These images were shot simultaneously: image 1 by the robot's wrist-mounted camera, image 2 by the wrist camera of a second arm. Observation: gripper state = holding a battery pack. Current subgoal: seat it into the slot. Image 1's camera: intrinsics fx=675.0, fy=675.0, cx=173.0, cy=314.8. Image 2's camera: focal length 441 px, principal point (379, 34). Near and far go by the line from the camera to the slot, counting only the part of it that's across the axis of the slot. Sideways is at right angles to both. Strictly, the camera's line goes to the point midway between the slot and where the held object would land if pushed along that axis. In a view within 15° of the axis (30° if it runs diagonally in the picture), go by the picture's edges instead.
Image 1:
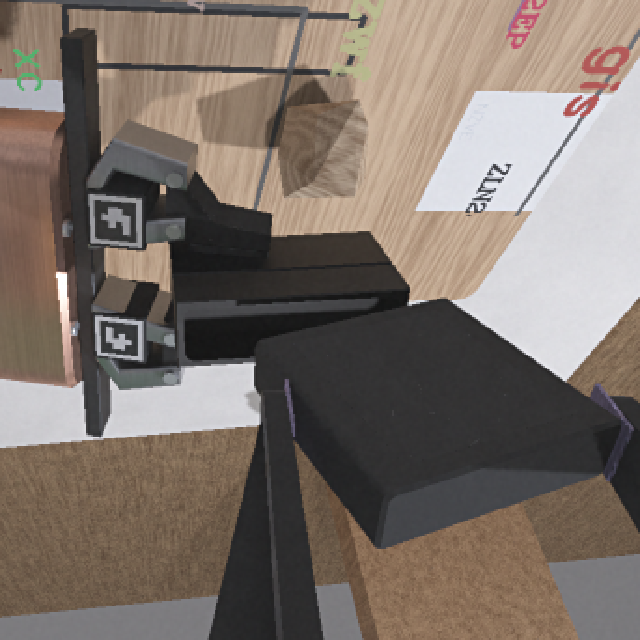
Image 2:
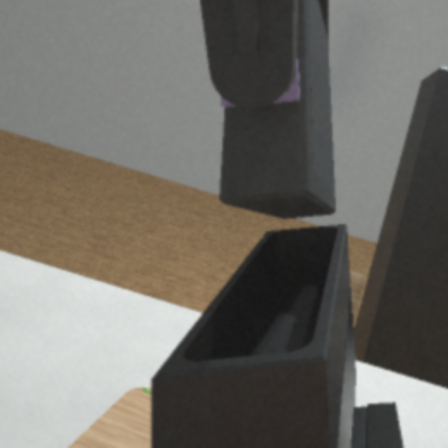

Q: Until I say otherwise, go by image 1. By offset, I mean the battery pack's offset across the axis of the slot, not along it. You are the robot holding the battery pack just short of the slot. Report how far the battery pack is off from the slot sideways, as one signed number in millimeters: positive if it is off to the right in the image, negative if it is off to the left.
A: +13 mm
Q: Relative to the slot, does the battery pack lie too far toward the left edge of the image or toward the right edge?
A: It lies too far toward the right edge.
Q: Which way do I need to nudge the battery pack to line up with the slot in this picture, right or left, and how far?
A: Left, 13 mm
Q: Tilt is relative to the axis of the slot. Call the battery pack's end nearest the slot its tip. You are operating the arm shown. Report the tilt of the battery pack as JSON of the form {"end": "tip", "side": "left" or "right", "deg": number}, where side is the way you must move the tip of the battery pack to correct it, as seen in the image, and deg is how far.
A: {"end": "tip", "side": "right", "deg": 15.2}
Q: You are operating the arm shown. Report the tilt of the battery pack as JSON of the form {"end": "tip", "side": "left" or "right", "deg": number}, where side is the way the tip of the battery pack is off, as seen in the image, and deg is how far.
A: {"end": "tip", "side": "left", "deg": 15.2}
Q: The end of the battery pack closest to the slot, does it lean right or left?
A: It leans left.
